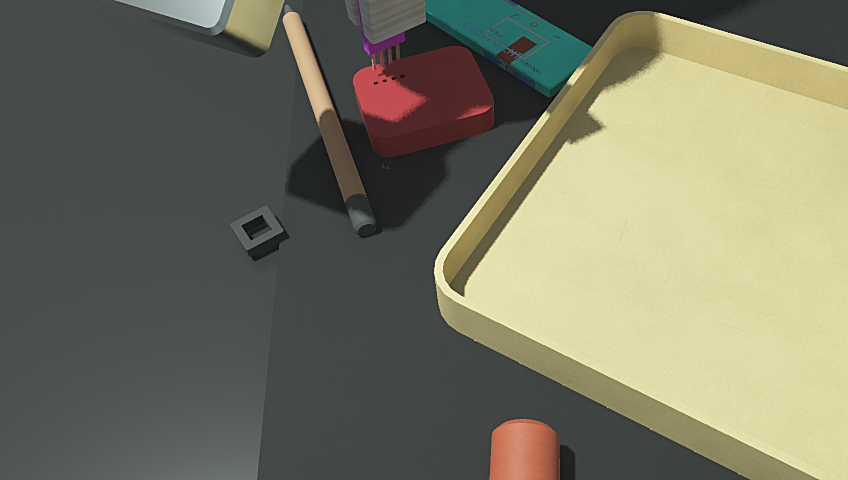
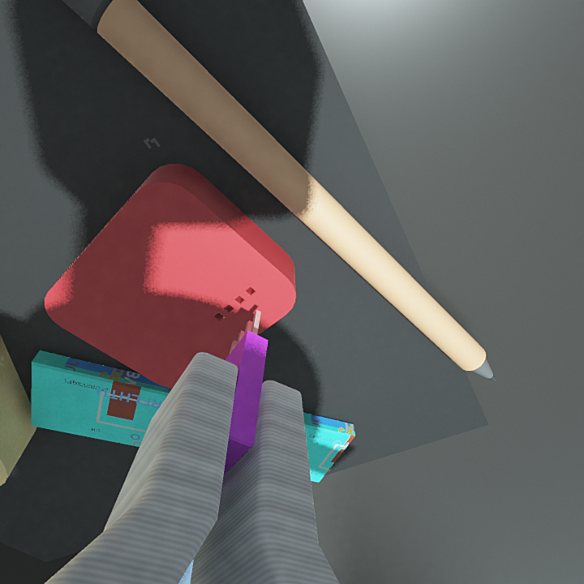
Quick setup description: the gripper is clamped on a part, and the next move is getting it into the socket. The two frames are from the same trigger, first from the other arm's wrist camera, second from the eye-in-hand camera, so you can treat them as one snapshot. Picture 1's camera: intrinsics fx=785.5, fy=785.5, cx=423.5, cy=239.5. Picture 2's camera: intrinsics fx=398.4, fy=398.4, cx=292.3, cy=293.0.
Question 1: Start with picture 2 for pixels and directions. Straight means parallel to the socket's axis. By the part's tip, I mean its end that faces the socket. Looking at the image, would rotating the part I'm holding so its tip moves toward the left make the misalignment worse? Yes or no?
No
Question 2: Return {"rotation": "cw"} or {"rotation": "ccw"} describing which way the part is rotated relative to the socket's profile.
{"rotation": "ccw"}
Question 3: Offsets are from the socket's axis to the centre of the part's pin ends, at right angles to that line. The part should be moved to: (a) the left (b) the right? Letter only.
a
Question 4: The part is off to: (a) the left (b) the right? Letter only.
b
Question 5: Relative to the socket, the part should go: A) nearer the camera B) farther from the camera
A
